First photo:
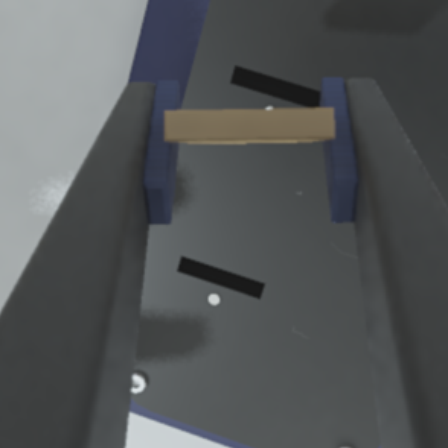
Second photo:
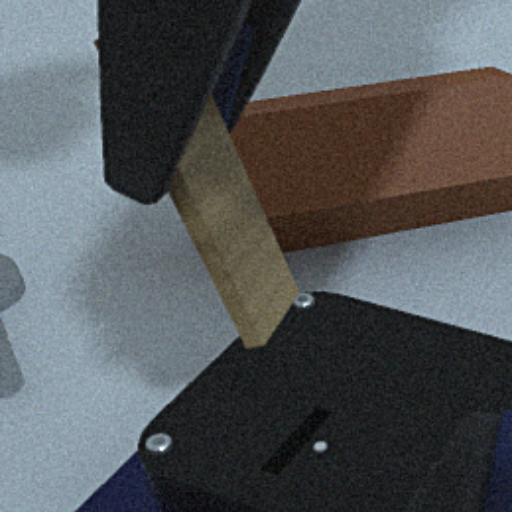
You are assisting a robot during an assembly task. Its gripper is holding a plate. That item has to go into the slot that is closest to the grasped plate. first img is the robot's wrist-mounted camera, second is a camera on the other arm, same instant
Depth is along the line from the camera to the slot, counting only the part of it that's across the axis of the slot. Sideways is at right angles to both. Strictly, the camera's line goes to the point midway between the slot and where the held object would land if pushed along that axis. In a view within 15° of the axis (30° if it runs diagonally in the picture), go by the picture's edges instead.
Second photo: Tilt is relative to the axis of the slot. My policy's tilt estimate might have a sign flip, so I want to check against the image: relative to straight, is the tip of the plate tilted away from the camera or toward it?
The tip is tilted toward the camera.
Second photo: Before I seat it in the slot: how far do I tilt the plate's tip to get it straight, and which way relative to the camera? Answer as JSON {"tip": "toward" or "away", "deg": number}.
{"tip": "away", "deg": 14}
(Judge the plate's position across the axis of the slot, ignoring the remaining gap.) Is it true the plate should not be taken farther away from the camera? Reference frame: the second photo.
No
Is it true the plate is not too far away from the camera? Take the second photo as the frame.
Yes
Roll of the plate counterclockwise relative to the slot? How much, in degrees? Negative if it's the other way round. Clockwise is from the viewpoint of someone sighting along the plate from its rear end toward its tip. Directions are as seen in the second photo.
18
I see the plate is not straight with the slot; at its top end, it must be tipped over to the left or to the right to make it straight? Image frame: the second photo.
It must be tipped to the right.
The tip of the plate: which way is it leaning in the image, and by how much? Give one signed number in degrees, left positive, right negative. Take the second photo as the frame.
-9°
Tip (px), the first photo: (252, 133)
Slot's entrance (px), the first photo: (277, 88)
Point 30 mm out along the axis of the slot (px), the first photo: (252, 126)
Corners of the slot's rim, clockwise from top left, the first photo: (234, 64), (326, 92), (320, 111), (229, 83)
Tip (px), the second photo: (274, 320)
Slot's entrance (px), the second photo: (297, 440)
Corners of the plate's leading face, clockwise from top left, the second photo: (282, 296), (300, 293), (264, 346), (246, 349)
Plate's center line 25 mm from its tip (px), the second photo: (198, 158)
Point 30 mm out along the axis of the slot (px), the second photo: (256, 293)
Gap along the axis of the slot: 25.8 mm
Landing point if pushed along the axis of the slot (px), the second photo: (307, 443)
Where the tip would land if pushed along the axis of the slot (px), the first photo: (273, 99)
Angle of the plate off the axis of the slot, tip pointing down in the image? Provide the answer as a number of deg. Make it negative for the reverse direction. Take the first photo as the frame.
14
